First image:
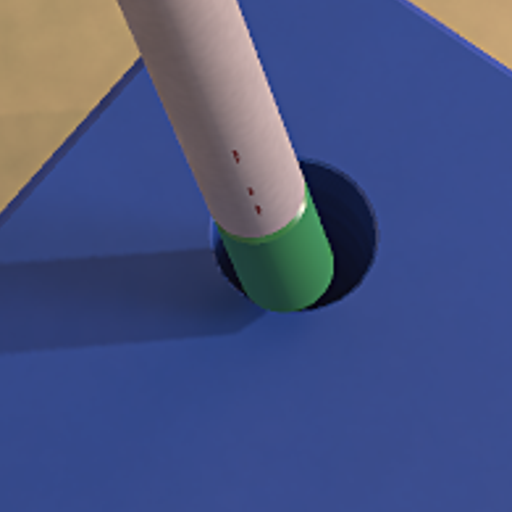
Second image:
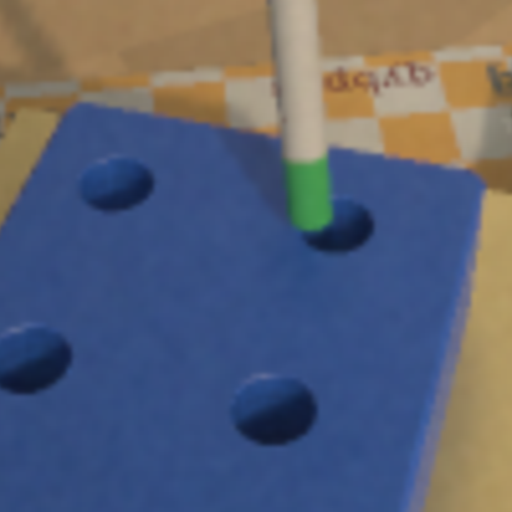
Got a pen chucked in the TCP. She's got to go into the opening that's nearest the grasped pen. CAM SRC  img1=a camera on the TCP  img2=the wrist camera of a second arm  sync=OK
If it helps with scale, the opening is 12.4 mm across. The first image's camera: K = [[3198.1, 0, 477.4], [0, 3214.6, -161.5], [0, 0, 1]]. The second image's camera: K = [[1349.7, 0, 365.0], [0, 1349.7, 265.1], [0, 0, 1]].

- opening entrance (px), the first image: (294, 233)
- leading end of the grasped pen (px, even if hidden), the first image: (289, 274)
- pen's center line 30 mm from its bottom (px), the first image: (210, 80)
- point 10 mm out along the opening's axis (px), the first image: (301, 175)
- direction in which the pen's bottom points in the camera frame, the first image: [0.13, 0.54, 0.83]
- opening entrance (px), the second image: (335, 224)
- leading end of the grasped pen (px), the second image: (310, 222)
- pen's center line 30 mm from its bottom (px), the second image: (296, 54)
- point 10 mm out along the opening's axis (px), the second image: (335, 180)
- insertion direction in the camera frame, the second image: [-0.02, 0.66, 0.75]
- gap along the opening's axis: 1.8 mm
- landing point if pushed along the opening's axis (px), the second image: (310, 229)
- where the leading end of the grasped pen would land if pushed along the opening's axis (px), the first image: (288, 284)
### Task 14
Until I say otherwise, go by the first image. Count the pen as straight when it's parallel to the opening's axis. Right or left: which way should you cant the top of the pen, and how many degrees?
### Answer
Right, 13.3 degrees
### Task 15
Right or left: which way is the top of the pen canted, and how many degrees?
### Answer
Left, 13.3 degrees
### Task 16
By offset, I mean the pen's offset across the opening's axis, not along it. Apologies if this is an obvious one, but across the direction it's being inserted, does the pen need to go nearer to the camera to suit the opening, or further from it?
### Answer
further
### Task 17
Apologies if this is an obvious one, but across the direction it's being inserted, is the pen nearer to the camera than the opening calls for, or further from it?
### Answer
nearer
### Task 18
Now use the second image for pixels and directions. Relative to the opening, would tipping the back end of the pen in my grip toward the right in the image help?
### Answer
Yes
